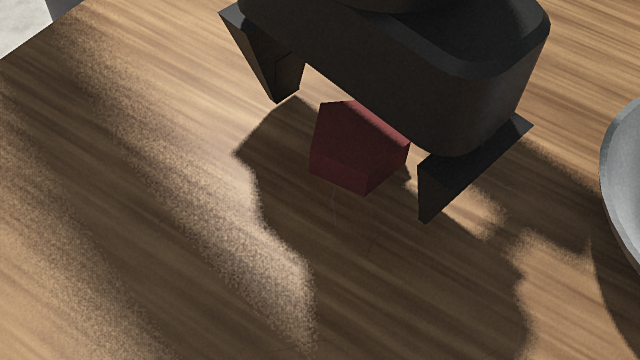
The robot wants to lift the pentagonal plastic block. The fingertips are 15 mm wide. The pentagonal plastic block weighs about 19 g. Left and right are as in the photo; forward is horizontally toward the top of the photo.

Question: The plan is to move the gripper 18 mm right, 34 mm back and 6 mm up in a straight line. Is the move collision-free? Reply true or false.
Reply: false
